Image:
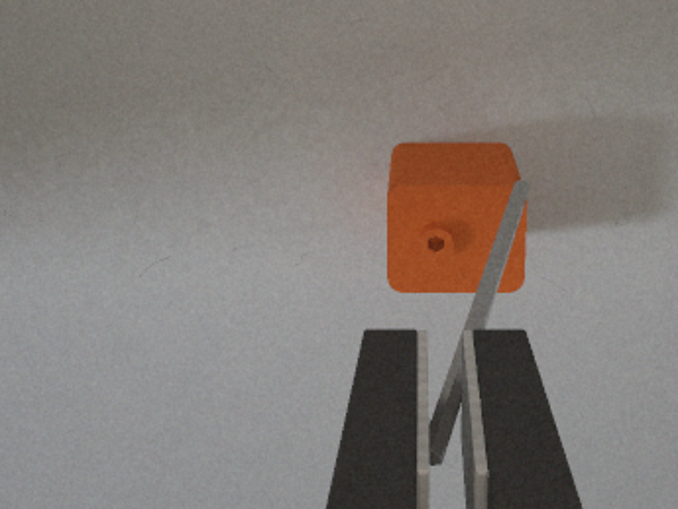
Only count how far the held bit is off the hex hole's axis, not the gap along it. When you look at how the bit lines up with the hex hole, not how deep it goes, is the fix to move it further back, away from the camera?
Yes

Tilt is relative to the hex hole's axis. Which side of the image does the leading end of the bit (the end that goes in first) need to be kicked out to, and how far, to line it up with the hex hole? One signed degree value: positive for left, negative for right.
19°

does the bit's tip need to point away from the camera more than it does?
yes

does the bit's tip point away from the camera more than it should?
no

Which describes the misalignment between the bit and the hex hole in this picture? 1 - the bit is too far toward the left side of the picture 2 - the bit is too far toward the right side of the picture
2
